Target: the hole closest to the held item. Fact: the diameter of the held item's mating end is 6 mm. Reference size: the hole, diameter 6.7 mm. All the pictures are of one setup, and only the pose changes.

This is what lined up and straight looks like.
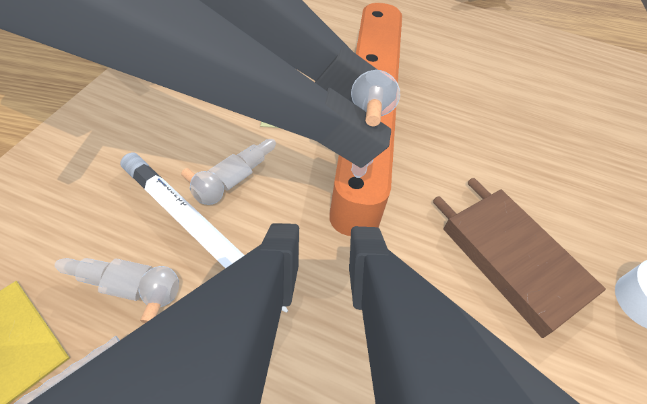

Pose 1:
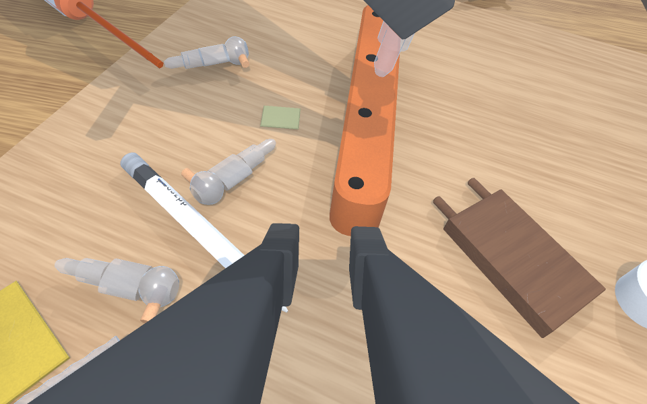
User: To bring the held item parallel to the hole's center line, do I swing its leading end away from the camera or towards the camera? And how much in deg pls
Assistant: away, 6.7 degrees

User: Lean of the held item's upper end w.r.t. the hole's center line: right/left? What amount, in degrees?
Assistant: right, 8.9 degrees

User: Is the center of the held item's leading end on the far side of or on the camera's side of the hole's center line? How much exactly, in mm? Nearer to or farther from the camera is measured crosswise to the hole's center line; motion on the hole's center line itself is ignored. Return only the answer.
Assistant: camera's side, 3.0 mm
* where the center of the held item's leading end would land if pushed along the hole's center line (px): [355, 188]
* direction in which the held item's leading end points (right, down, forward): [-0.25, 0.63, 0.74]
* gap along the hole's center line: 57.8 mm

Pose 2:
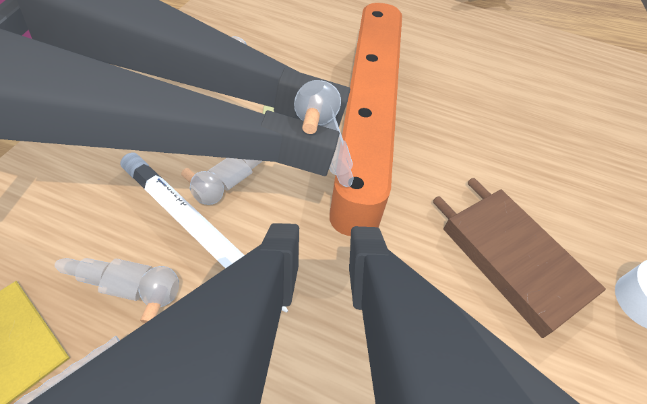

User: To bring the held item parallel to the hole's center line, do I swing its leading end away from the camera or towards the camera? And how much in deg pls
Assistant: away, 0.7 degrees

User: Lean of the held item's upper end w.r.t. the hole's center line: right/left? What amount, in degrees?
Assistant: left, 21.5 degrees

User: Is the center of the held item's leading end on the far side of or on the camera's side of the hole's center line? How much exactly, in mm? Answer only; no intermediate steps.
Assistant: camera's side, 3.3 mm
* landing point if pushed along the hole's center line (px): [347, 187]
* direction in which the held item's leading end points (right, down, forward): [0.29, 0.63, 0.73]
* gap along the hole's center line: 2.1 mm

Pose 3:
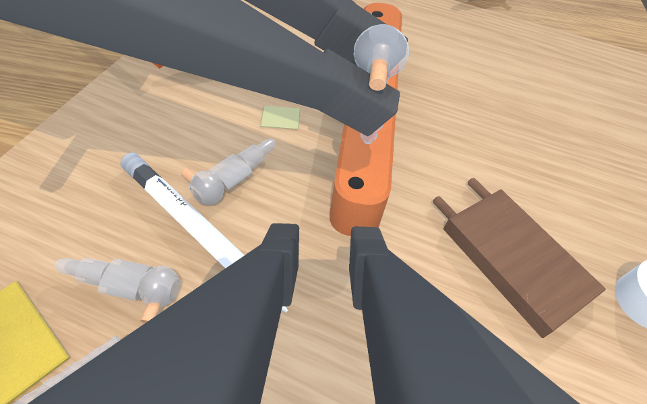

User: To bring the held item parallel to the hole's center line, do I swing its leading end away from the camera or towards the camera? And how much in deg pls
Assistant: towards, 7.1 degrees

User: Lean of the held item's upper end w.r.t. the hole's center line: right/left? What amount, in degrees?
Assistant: left, 2.6 degrees

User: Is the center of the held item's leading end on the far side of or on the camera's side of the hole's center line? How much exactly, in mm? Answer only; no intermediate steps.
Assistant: far side, 2.2 mm
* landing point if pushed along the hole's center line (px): [359, 179]
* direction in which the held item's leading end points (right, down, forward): [0.00, 0.49, 0.87]
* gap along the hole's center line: 23.4 mm

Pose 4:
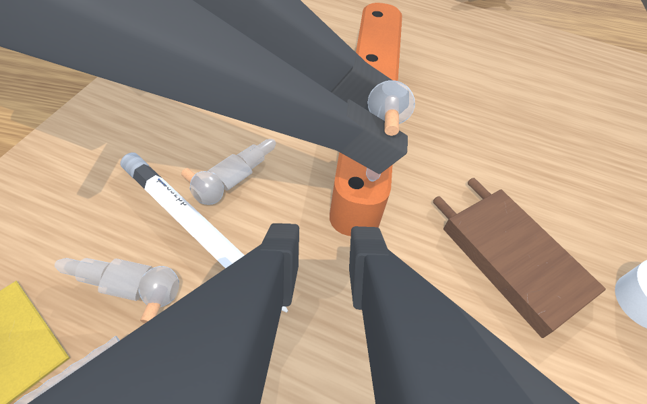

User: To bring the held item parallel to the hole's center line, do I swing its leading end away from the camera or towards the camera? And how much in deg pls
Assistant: towards, 1.2 degrees

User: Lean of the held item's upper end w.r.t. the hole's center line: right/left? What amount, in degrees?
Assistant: left, 0.3 degrees

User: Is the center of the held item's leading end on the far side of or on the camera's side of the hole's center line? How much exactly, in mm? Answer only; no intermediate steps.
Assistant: far side, 4.2 mm
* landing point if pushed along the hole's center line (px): [371, 178]
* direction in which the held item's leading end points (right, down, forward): [-0.06, 0.57, 0.82]
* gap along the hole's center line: 0.2 mm

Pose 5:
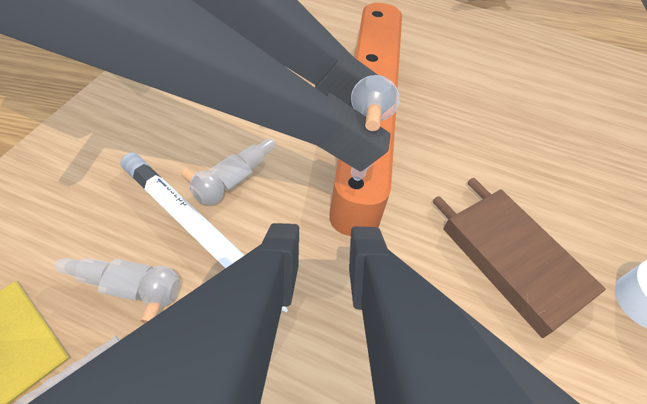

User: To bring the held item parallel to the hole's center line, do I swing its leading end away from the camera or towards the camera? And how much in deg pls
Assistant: towards, 0.2 degrees

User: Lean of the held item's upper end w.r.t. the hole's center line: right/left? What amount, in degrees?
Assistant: right, 0.3 degrees

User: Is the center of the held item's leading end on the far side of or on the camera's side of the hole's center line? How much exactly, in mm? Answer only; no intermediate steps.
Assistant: far side, 0.2 mm
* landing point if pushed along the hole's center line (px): [356, 182]
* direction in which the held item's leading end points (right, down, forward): [-0.08, 0.58, 0.81]
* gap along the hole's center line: 3.3 mm
